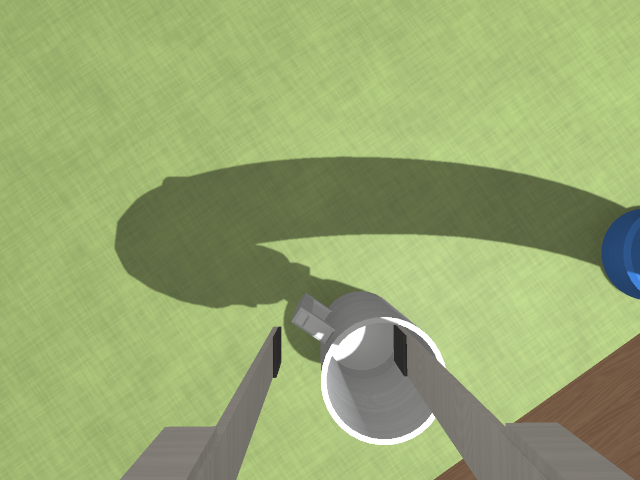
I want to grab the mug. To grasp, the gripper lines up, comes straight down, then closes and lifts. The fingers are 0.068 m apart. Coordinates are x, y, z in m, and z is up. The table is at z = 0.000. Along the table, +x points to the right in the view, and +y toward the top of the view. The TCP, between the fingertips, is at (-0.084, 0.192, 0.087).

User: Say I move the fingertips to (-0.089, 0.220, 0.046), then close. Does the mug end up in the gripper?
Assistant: No.

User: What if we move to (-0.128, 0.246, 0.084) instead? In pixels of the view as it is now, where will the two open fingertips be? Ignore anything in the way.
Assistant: (212, 254) and (321, 253)

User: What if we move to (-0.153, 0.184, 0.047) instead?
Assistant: (200, 333) and (288, 332)
